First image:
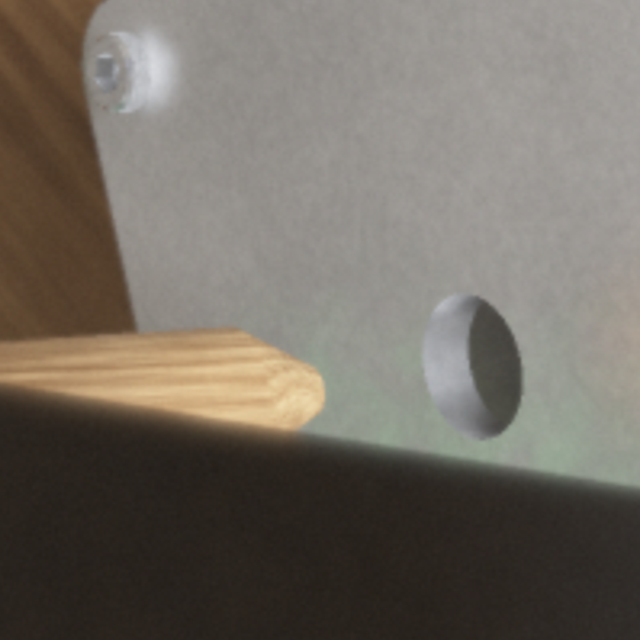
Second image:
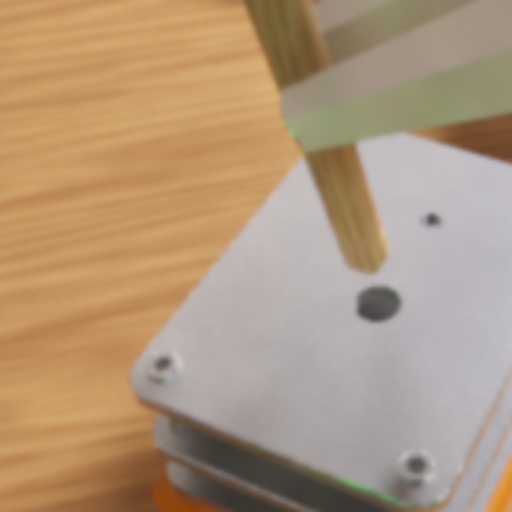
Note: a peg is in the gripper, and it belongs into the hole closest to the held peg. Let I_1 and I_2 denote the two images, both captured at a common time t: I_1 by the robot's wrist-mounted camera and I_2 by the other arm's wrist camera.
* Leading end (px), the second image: (371, 268)
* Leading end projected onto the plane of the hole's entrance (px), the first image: (459, 373)
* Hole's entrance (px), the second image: (377, 303)
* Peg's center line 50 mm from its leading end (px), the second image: (285, 25)
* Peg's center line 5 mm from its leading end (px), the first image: (225, 396)
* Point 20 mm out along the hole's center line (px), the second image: (369, 216)
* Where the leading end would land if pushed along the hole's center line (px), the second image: (375, 308)
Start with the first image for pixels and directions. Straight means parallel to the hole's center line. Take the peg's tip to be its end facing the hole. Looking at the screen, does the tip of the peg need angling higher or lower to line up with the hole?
Higher
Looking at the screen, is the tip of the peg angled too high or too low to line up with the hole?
Too low
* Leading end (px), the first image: (312, 390)
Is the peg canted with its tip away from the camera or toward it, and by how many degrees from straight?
Tip toward the camera, 10°
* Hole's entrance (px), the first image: (471, 366)
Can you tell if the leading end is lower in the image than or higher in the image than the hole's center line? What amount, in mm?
0 mm
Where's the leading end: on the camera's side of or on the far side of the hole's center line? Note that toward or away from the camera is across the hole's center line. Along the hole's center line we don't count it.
Far side
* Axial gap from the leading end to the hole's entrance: 10 mm
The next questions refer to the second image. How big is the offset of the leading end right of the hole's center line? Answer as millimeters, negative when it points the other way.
0
